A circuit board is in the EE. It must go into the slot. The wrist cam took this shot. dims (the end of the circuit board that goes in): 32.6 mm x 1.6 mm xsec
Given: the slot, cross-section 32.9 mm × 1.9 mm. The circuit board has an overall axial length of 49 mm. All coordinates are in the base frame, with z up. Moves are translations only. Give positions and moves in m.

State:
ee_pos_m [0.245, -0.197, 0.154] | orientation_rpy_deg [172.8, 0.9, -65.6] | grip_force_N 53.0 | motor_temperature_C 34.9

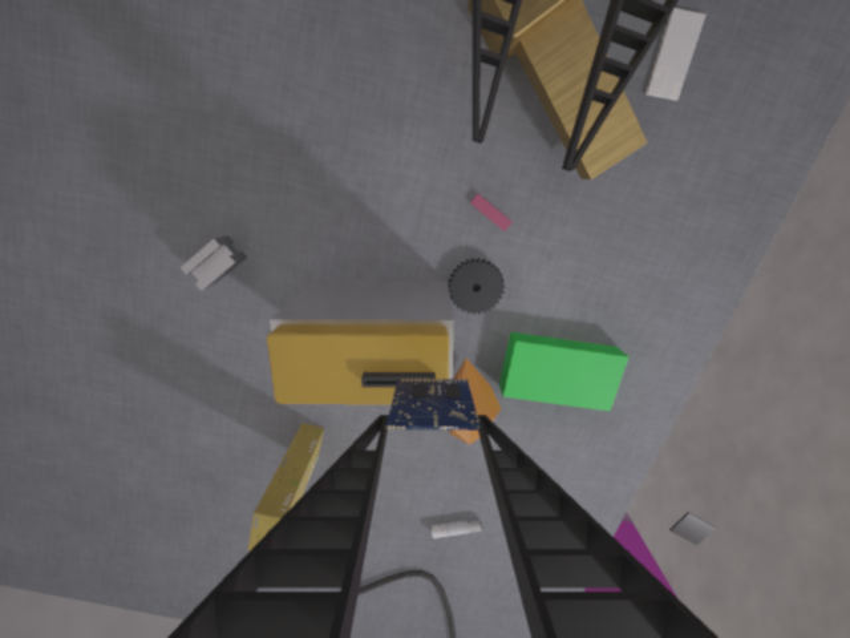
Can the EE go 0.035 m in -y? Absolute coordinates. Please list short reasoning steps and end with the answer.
Now at [0.245, -0.197, 0.154]
Move by [0.000, -0.035, 0.000]
x: 0.245 + 0.000 = 0.245
y: -0.197 - 0.035 = -0.232
z: 0.154 + 0.000 = 0.154
Final answer: [0.245, -0.232, 0.154]
